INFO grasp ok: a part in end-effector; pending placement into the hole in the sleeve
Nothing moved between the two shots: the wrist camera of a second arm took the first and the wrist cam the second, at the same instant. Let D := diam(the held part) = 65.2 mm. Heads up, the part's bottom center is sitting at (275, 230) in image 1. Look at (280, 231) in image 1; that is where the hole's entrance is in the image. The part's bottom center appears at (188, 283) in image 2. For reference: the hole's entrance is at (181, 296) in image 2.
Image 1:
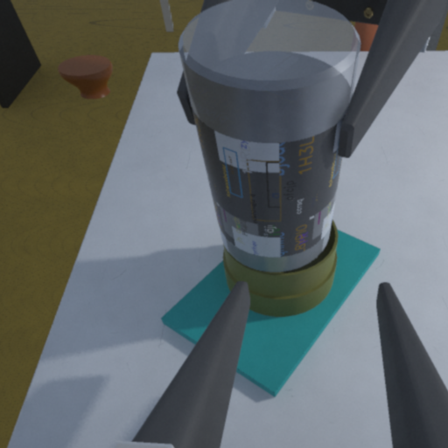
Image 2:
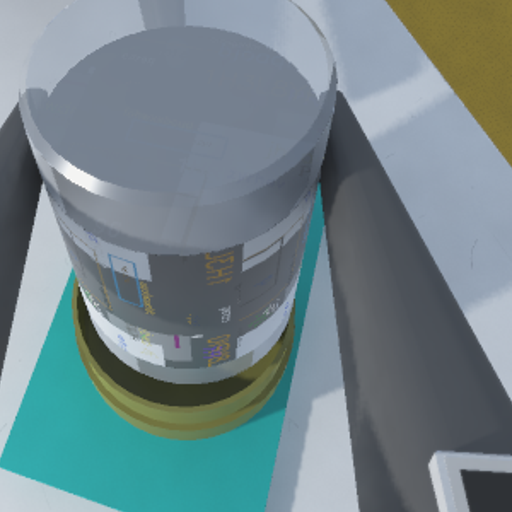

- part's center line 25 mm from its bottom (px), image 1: (274, 198)
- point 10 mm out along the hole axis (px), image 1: (280, 219)
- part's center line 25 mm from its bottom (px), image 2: (185, 246)
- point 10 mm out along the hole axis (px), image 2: (181, 285)
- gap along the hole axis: 3.4 mm
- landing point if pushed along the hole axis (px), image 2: (188, 287)
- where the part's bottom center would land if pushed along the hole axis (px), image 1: (275, 234)

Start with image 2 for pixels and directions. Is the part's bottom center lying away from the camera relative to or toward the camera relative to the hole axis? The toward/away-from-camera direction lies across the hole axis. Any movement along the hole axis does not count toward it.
away

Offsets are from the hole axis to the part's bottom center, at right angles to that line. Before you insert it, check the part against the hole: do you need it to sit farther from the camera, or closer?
Closer

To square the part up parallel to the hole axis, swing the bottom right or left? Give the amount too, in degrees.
1° left

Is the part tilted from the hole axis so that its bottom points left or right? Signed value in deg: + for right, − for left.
1

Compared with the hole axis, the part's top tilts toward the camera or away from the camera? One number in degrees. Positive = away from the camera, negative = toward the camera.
6

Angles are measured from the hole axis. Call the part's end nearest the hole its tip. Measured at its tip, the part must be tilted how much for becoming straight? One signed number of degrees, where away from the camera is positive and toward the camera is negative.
+6°

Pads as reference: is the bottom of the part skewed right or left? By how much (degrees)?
1° right
